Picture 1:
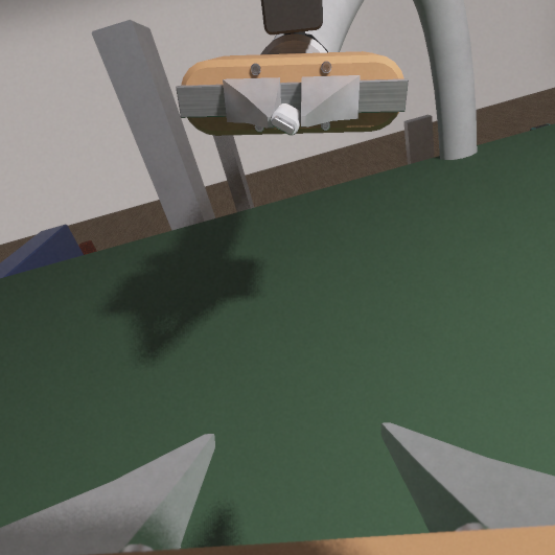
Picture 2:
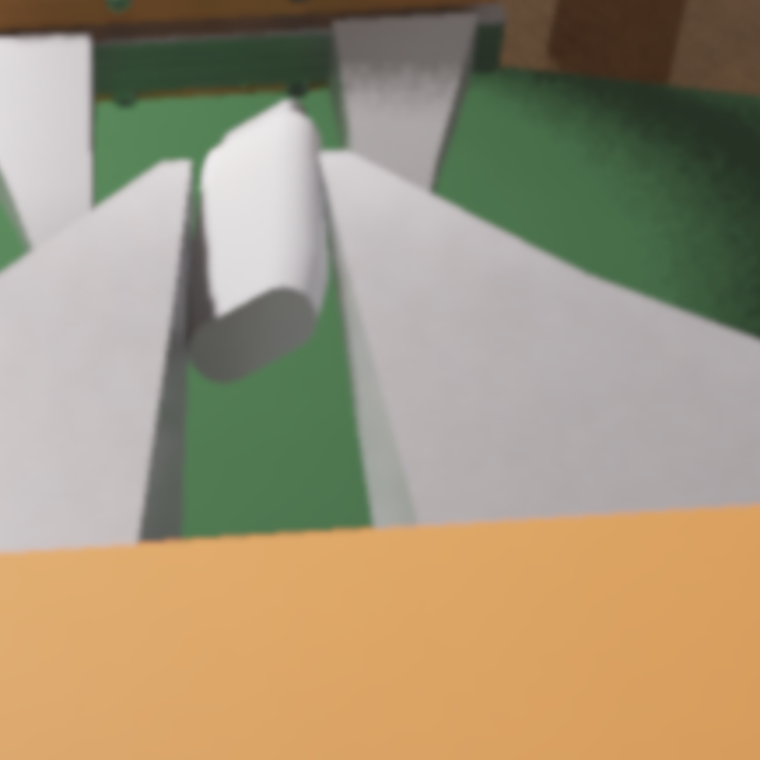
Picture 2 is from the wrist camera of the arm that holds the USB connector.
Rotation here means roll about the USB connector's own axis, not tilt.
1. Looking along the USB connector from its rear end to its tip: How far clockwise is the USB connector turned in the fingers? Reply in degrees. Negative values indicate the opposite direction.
-28
